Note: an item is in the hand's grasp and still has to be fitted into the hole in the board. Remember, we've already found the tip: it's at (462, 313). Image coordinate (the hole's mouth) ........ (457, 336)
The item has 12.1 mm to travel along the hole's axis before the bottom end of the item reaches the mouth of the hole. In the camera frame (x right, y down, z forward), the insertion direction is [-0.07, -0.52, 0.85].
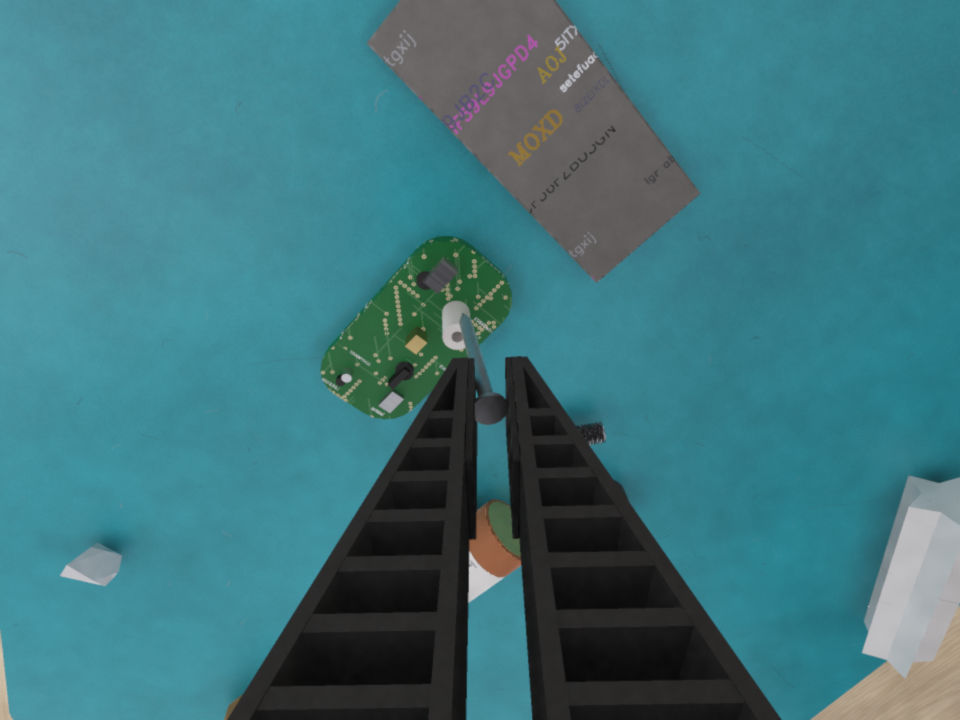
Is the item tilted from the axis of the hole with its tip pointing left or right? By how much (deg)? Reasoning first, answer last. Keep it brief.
Tip at (462, 313)
30 mm back along its center line: (481, 379)
If it were straight, that would be at (469, 380)
The difference has a component of 12.4 px right
At about 4.91 px/mm, that's 12.4 / 4.91 = 2.5 mm
Its back end leans asin(2.5 / 30) = 5° that way, so its tip points left
Answer: Left, 5°
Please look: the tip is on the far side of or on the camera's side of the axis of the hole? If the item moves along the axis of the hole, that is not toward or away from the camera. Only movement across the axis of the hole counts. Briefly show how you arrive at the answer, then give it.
Tip at (462, 313), hole at (457, 336)
Gap along the axis ≈ 12.1 mm
Pushed straight in, it lands at (461, 293)
Its miss has a component of 43.1 px towards the camera
Scale that way ≈ 3.24 px/mm
Offset = 43.1 / 3.24 = 13.3 mm
Answer: Camera's side
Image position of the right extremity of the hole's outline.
(463, 336)
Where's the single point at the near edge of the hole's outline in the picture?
(457, 331)
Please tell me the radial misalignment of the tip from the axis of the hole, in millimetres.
13.4 mm
